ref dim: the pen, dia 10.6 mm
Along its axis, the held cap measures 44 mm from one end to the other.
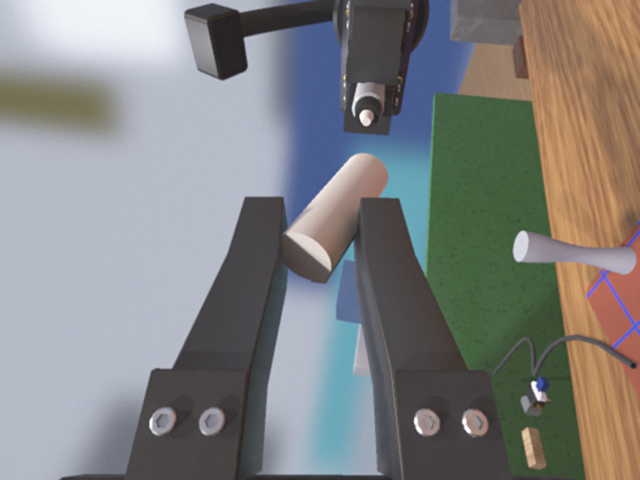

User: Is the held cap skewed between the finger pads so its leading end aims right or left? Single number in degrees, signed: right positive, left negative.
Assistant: 26
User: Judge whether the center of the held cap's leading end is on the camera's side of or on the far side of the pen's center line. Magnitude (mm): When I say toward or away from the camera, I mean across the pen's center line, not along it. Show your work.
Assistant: Leading end at (366, 174), pen at (366, 121)
Gap along the axis ≈ 29.0 mm
Pushed straight on, it lands at (370, 136)
Its miss has a component of 13.8 px away from the camera
Scale that way ≈ 2.51 px/mm
Offset = 13.8 / 2.51 = 5.5 mm
Answer: far side, 5.5 mm
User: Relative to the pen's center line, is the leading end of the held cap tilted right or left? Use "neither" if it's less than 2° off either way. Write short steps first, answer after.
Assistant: Leading end at (366, 174)
30 mm back along its center line: (327, 226)
If it were straight, that would be at (360, 233)
The difference has a component of 33.8 px left
At about 3.75 px/mm, that's 33.8 / 3.75 = 9.0 mm
Its tail end leans asin(9.0 / 30) = 17° that way, so its leading end points right
Answer: right
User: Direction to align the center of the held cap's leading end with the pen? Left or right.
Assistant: left
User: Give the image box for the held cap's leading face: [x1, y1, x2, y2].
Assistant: [345, 153, 388, 194]
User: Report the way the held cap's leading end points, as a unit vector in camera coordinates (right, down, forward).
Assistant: [0.44, -0.60, 0.67]
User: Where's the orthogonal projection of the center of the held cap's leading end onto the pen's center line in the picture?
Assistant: (361, 158)
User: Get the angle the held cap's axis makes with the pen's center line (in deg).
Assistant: 17°
